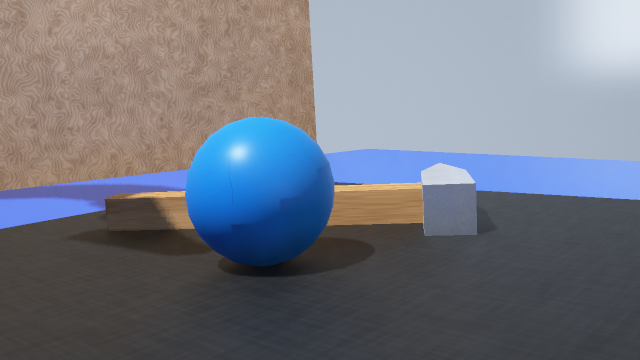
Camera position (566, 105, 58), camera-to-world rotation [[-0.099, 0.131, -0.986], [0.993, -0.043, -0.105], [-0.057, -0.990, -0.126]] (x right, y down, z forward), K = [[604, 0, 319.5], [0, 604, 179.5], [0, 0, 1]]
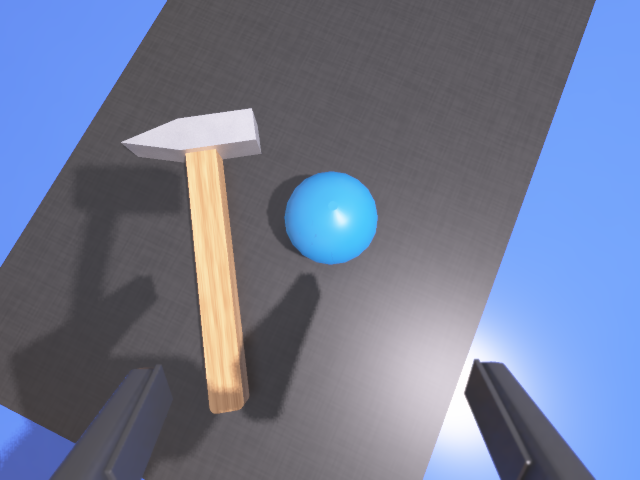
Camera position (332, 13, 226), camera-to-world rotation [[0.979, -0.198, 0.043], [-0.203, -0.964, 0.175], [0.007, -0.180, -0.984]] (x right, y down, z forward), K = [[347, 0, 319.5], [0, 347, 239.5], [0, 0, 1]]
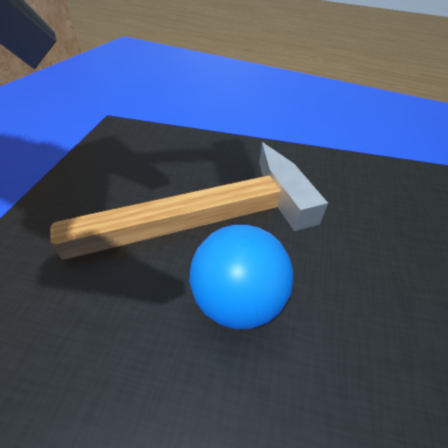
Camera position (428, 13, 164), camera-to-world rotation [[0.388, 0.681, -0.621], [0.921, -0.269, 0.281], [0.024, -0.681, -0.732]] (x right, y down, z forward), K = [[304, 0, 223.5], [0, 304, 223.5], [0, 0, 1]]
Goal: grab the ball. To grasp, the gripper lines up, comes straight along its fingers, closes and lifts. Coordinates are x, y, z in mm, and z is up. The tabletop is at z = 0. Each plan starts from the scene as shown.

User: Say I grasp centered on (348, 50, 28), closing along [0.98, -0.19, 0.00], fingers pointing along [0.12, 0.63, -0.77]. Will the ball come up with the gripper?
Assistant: Yes

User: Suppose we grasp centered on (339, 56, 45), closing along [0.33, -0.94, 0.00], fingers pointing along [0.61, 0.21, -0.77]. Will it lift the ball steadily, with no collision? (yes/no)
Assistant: no

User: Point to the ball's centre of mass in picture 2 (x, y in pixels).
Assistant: (330, 218)

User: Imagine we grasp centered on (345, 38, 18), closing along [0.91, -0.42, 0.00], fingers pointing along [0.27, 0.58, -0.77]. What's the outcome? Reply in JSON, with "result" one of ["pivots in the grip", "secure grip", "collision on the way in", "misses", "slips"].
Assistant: {"result": "slips"}

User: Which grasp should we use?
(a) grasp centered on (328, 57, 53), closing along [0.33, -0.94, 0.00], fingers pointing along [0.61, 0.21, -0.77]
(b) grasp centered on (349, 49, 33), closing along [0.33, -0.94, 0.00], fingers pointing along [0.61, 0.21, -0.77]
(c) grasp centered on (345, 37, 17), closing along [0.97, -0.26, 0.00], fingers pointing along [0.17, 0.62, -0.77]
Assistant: (b)

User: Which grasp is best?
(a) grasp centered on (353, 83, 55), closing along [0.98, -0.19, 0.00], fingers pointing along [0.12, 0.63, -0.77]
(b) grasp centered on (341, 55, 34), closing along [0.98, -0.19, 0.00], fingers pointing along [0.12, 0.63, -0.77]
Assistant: (b)
